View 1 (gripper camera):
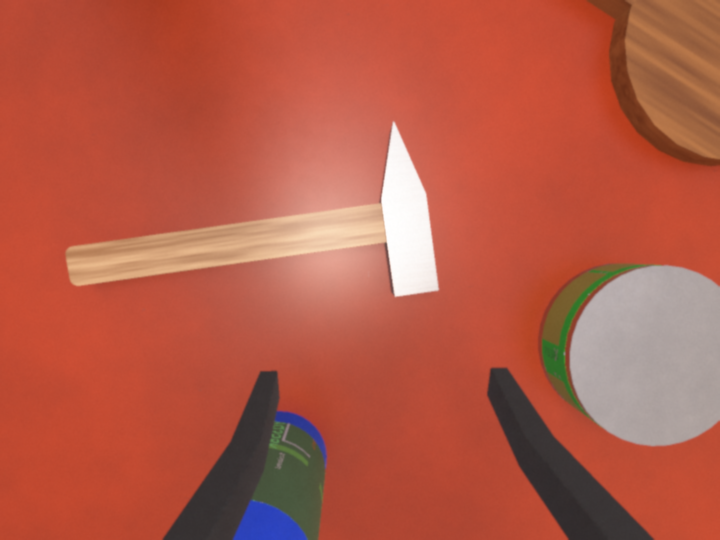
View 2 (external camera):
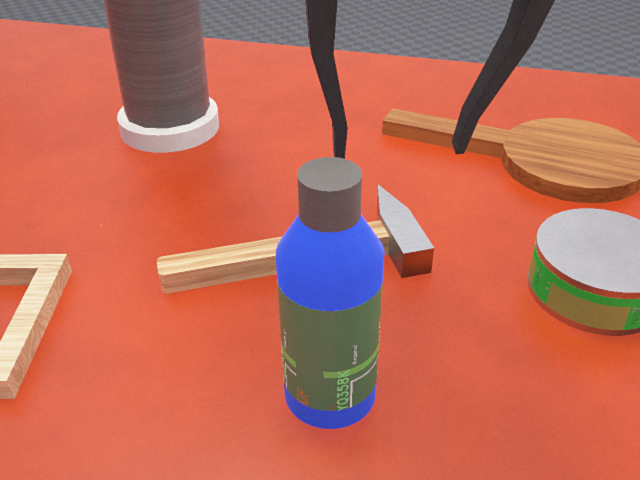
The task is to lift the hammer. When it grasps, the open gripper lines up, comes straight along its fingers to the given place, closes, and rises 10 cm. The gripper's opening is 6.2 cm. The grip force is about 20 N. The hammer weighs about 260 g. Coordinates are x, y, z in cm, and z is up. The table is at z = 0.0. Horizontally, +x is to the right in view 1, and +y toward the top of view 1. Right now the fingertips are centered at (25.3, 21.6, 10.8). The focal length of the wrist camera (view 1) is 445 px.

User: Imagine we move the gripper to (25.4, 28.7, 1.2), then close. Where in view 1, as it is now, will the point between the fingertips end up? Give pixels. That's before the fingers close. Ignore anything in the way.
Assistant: (370, 187)

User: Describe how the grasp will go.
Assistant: It's held firmly, and lifts cleanly.
